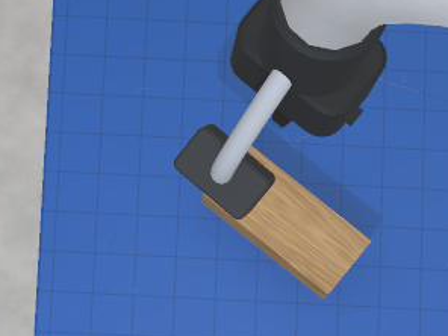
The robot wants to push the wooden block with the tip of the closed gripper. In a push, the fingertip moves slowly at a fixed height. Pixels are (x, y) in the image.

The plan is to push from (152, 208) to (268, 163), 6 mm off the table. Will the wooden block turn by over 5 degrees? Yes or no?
Yes
